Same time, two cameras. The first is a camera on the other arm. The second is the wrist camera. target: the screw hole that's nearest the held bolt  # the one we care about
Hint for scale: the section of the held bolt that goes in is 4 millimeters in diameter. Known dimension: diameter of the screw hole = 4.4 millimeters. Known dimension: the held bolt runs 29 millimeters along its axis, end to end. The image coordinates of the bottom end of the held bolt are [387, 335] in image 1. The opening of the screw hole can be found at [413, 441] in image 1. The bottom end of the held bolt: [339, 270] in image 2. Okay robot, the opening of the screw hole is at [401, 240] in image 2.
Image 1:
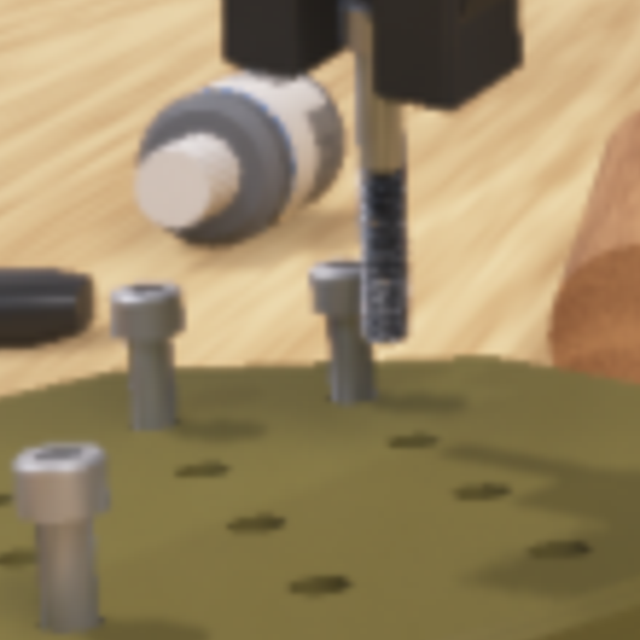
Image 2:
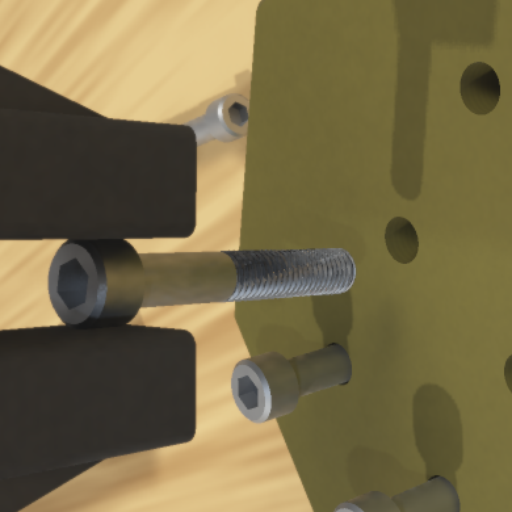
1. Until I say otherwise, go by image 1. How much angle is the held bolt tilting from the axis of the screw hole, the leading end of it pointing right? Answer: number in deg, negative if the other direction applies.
-2
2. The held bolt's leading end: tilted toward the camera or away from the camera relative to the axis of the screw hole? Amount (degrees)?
Away, 14°
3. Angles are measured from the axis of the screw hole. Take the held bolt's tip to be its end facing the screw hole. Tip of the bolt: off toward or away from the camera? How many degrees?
Away, 14°
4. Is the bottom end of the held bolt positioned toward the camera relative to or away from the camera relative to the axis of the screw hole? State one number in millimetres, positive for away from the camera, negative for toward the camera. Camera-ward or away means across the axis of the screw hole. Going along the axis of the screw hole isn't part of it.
0
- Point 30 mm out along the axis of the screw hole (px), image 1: [388, 64]
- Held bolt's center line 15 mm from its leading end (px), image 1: [381, 159]
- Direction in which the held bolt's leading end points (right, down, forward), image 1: [0.03, 0.96, 0.27]
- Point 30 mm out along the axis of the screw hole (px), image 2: [115, 309]
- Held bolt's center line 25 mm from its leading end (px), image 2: [115, 281]
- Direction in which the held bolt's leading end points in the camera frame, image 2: [0.66, 0.00, 0.75]
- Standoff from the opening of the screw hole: 9 mm
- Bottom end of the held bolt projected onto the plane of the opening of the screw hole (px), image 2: [411, 252]
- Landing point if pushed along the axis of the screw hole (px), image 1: [394, 443]
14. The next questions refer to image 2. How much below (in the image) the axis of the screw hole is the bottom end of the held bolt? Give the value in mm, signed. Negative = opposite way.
1
